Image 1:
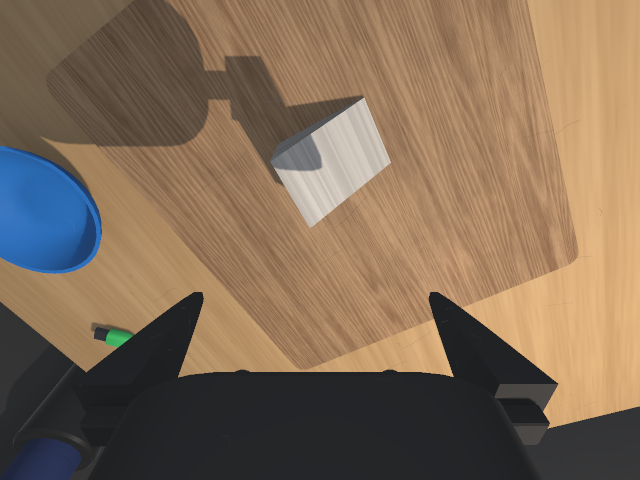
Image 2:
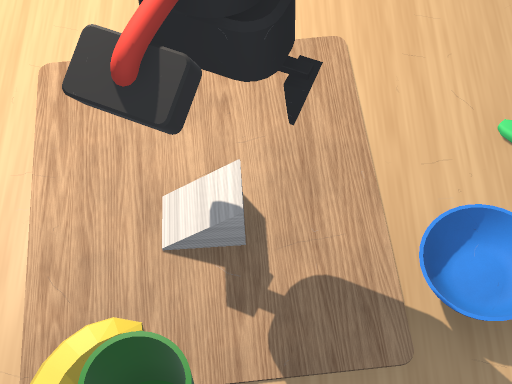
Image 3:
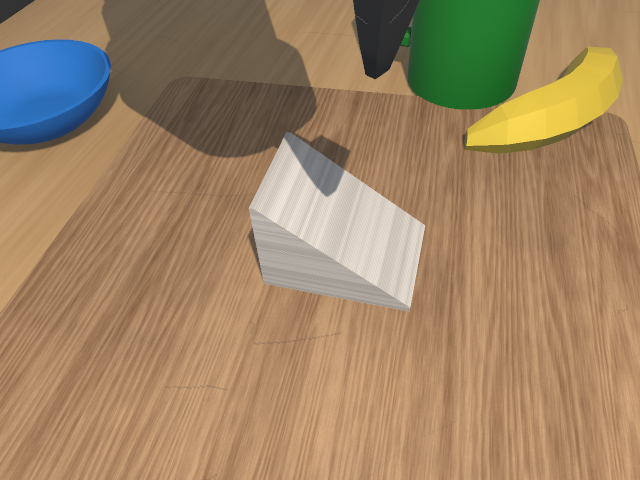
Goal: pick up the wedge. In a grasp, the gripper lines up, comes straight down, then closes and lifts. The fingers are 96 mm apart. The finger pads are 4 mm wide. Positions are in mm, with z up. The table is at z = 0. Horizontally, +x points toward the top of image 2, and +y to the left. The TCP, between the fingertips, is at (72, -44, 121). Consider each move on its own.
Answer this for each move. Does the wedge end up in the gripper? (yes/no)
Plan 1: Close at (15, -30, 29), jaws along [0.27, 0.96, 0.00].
no
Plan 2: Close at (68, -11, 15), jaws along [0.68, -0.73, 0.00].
no
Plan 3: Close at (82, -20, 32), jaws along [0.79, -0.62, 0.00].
no
